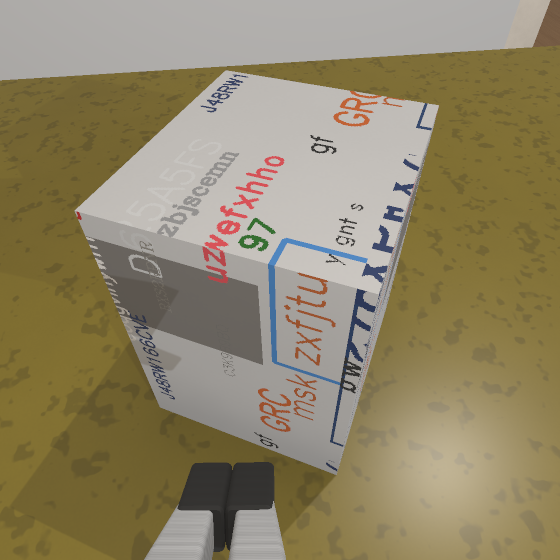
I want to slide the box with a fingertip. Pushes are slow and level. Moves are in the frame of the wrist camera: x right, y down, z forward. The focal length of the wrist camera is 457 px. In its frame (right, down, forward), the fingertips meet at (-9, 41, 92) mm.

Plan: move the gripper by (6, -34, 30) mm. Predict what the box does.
It slides along with almost no turn.

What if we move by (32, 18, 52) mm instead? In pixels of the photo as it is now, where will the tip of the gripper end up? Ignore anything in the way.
(350, 464)

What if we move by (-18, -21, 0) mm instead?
(145, 376)

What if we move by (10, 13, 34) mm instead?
(280, 475)

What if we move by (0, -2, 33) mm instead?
(245, 420)

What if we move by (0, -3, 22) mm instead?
(242, 429)

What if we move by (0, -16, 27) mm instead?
(243, 373)
